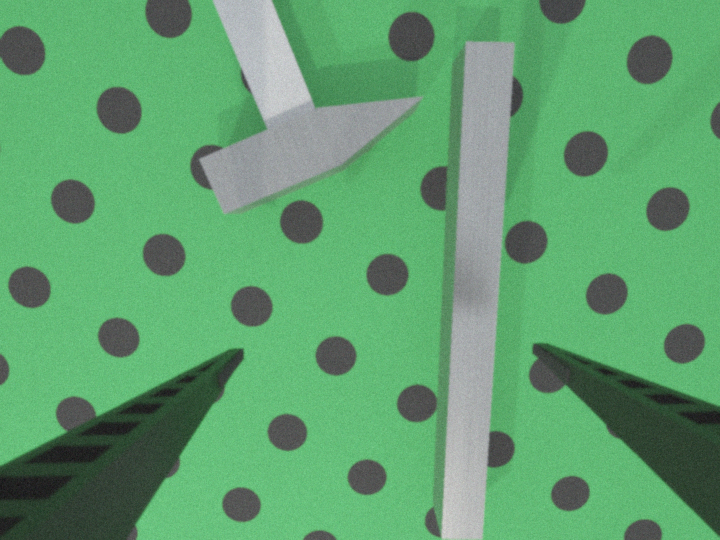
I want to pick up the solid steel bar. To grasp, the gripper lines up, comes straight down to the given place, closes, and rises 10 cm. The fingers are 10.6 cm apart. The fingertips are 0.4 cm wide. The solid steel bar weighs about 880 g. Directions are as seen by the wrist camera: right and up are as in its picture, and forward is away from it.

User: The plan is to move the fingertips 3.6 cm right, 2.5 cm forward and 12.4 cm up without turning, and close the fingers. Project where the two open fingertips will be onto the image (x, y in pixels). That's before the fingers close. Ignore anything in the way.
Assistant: [344, 55] and [589, 51]

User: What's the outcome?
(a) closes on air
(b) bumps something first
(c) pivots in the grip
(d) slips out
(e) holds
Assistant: c

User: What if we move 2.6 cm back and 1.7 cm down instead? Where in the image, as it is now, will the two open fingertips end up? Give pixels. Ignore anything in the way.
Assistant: [218, 427] and [570, 420]
